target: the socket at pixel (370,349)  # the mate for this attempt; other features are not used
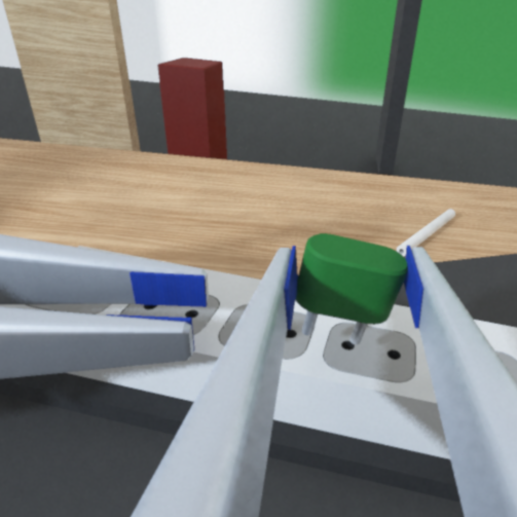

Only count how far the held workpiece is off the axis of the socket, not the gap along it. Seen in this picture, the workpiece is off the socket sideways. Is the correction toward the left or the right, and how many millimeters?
Toward the right, 16.3 mm
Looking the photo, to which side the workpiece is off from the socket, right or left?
Left
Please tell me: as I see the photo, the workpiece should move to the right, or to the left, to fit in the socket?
To the right
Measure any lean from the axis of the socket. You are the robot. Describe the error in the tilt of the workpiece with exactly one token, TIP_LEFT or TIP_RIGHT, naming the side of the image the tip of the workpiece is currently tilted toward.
TIP_LEFT
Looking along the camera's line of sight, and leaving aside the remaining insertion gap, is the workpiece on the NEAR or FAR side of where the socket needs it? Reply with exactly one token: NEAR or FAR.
NEAR
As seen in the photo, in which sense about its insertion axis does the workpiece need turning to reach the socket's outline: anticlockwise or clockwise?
clockwise
